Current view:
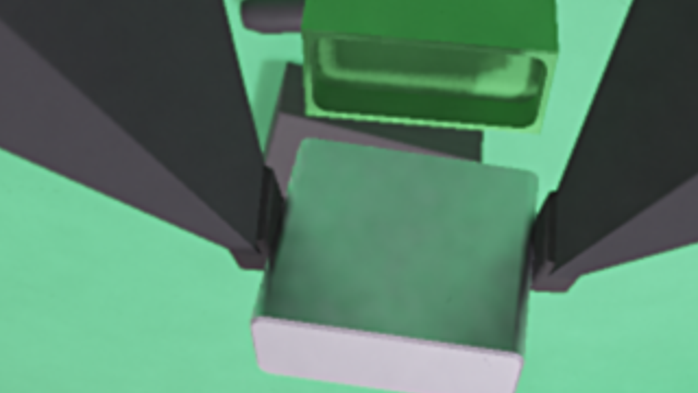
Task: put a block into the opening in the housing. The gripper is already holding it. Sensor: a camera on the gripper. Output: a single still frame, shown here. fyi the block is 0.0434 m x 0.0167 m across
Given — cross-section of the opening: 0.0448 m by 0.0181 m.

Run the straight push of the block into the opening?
Not yet. Swing the block's tail end 5 degrees right, pivoting on its leading end. Move the block 1 mm right and 5 mm towards the camera. Then push it straight in.
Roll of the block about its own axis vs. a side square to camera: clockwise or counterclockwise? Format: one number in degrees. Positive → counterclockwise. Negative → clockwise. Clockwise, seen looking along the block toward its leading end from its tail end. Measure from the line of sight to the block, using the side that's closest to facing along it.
4
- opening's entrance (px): (427, 85)
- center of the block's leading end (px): (418, 184)
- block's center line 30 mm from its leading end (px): (394, 316)
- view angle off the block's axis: 48 degrees
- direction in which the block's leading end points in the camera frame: [0.11, -0.83, 0.54]
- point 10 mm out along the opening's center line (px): (425, 122)
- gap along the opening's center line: 20 mm
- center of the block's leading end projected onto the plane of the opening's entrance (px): (423, 106)
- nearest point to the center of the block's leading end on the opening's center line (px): (422, 163)
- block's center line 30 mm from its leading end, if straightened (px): (409, 317)
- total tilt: 5 degrees
